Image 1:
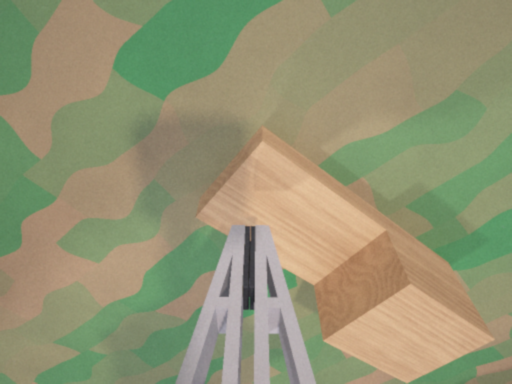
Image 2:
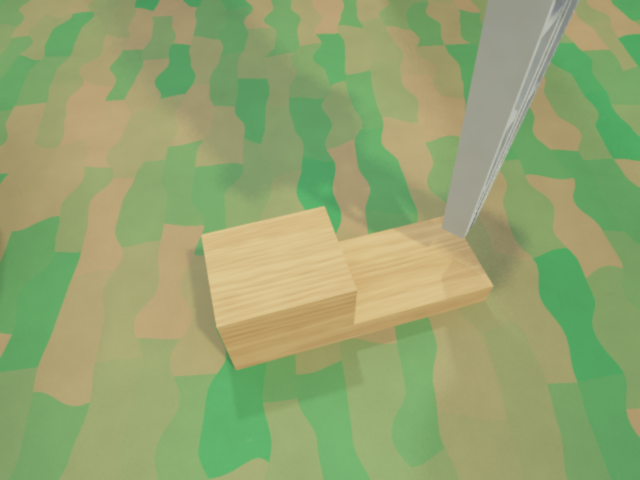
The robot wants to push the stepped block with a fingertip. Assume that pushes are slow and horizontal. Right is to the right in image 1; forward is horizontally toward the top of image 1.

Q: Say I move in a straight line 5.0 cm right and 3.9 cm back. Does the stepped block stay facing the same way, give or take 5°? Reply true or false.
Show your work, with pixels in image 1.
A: The push goes from [250, 236] to [383, 314].
In image 1, it goes mostly right.
The center of mass is at [364, 274]. Projected to the push's height, it's at [376, 310].
The push's line passes through the center of mass.
Pushing right, through the center of mass, slides it with almost no turn.
Answer: true

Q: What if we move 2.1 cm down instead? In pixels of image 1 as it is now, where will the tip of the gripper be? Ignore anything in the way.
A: [251, 197]

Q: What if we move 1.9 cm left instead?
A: [191, 236]

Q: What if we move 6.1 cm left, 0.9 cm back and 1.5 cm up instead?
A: [45, 292]

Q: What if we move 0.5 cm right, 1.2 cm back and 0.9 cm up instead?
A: [267, 282]

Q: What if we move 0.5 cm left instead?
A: [234, 236]

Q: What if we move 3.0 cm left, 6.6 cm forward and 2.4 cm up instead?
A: [56, 23]
